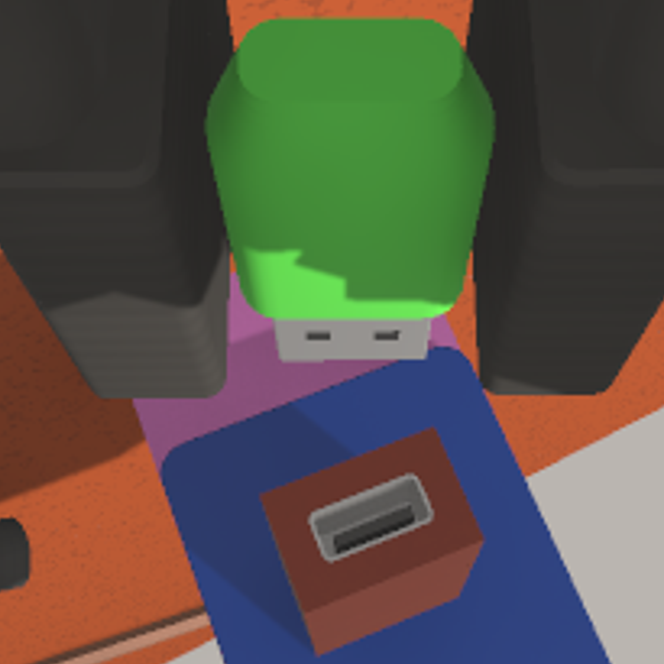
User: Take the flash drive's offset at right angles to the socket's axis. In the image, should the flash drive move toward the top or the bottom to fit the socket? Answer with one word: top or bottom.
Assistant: bottom
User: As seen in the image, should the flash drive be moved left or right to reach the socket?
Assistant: Right
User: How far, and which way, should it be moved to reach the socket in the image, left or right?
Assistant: 1.9 mm right
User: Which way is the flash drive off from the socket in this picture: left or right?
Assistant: left
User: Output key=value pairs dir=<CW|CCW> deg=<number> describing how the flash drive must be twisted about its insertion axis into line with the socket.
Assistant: dir=CCW deg=21
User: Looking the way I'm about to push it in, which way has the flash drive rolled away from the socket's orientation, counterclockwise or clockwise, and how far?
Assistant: Clockwise, 21°.
